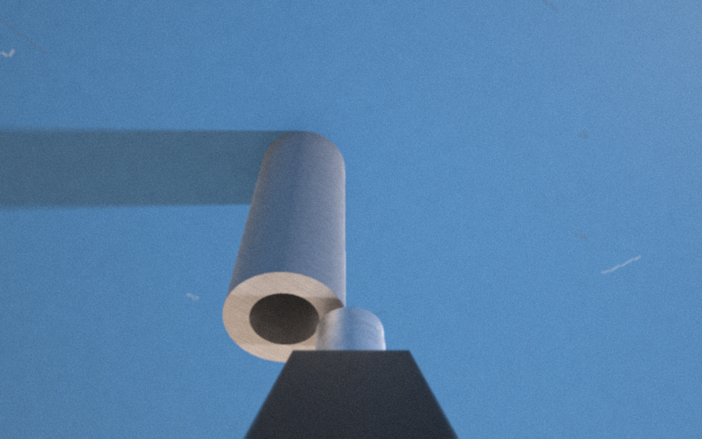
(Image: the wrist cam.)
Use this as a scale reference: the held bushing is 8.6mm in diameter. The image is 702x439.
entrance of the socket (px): (284, 319)
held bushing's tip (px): (349, 333)
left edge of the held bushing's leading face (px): (315, 332)
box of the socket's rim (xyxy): [249, 293, 319, 344]
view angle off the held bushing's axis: 41 degrees
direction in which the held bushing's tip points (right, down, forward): [-0.02, -0.49, 0.87]
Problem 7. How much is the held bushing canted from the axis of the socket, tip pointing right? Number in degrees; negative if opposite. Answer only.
0
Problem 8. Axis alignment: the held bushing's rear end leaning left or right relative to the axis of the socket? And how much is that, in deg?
0 degrees
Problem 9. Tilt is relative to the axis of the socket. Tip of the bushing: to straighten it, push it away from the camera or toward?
Toward
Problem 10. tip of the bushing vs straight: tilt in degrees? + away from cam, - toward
+4°
